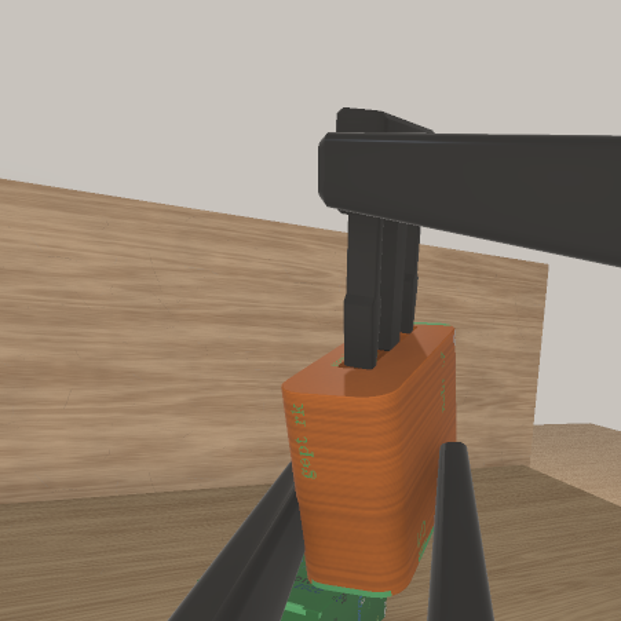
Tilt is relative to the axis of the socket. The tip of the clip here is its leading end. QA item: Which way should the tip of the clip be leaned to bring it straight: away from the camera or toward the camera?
The tip should be leaned 2° toward the camera.

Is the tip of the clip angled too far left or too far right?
Too far left

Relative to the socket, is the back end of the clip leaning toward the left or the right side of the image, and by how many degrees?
Toward the right side, 6 degrees

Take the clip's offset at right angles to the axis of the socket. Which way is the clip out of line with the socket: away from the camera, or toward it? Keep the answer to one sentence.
It is out of line toward the camera.
